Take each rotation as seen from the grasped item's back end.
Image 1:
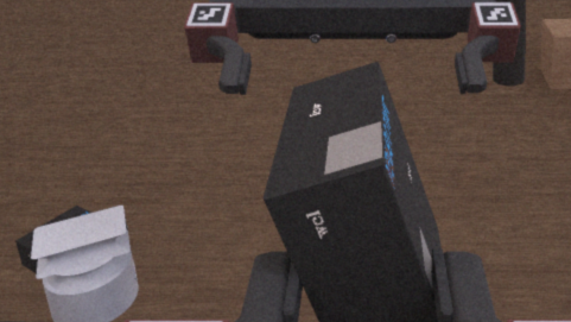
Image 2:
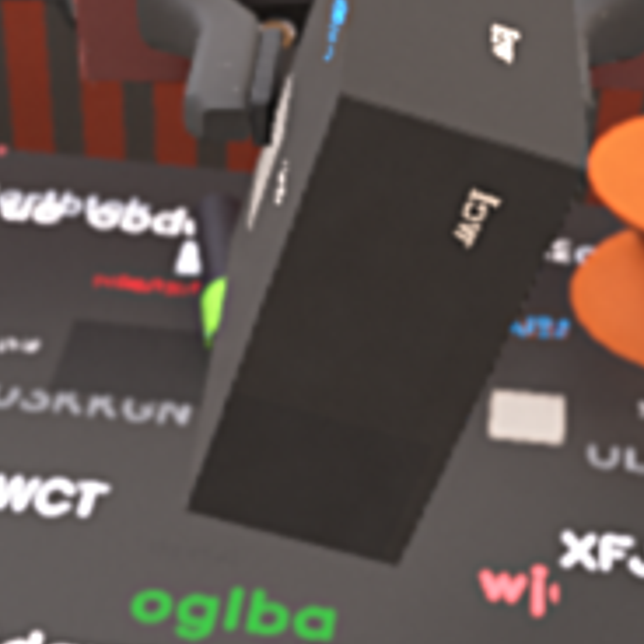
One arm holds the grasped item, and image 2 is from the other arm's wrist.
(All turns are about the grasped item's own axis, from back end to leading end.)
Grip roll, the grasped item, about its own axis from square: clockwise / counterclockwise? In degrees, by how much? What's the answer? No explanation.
counterclockwise, 19°
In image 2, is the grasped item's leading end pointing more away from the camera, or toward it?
toward
